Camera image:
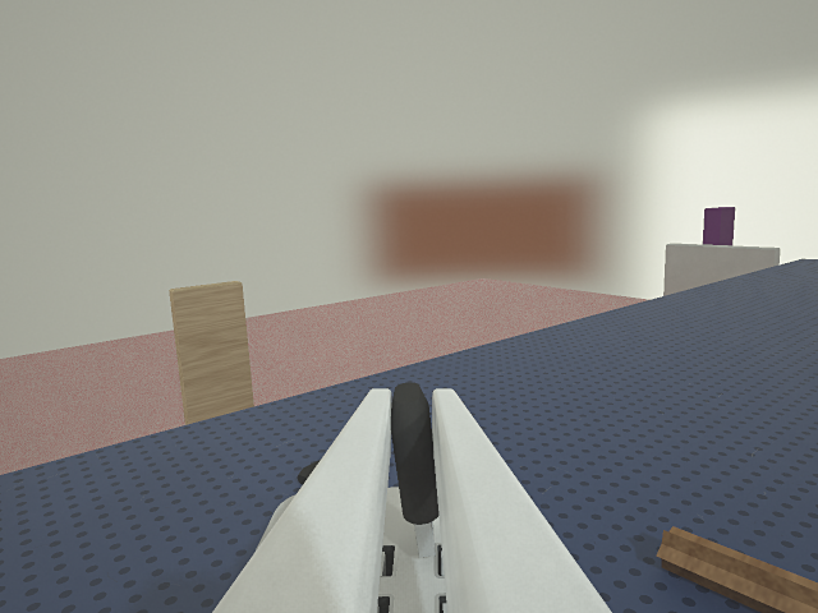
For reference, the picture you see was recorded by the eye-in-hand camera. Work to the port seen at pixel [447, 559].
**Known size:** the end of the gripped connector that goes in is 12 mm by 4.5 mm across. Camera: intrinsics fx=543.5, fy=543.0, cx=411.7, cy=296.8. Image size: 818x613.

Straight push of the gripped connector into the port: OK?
No. Tilt the gripped connector's rear end 4° right and 5° away from the camera, pivoting on its tip. Move the gripped connector 5 mm right and 4 mm towards the camera. Then guide it straight in.
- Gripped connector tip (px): (426, 541)
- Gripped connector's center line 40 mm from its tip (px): (409, 407)
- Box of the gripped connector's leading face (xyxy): [417, 526, 435, 558]
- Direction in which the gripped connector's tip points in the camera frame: [0.12, 0.96, 0.25]
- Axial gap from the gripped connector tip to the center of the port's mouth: 3 mm
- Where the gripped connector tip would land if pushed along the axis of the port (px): (426, 551)
